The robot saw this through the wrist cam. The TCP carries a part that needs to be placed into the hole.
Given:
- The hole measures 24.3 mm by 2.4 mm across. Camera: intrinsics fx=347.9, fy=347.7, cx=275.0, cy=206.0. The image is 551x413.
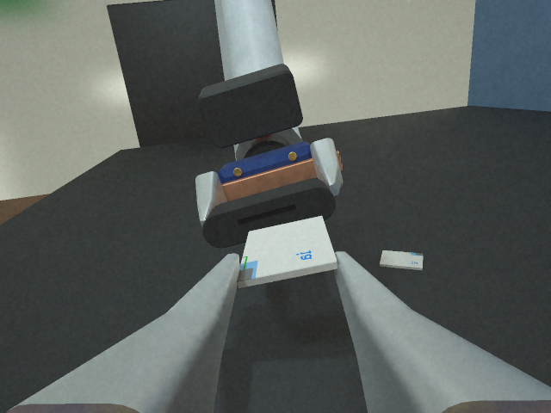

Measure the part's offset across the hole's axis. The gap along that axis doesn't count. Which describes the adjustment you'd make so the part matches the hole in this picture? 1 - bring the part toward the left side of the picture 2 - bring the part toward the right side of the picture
1

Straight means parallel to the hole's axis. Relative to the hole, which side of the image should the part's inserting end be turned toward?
Left

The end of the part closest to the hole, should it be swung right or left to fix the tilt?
It should be swung left.

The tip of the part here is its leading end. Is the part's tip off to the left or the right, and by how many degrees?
The right, 2°

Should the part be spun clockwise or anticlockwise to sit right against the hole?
anticlockwise

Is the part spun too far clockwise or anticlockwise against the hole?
clockwise

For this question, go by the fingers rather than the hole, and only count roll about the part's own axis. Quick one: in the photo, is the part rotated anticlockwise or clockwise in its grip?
It's rotated anticlockwise in its grip.

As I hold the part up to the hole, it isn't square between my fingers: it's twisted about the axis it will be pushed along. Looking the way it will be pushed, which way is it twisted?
Counterclockwise

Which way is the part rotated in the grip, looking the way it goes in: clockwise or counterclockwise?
counterclockwise

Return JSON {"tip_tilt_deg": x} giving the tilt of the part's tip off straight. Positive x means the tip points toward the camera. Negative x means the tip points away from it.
{"tip_tilt_deg": 2}

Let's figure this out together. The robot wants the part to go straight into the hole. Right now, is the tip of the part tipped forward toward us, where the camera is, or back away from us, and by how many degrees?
Forward toward us, 2 degrees.

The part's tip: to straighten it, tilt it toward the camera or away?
Away, by 2°.

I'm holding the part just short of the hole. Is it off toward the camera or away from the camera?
It's off toward the camera.

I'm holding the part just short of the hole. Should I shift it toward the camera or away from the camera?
I should shift it away from the camera.

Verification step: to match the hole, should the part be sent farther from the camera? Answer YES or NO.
YES
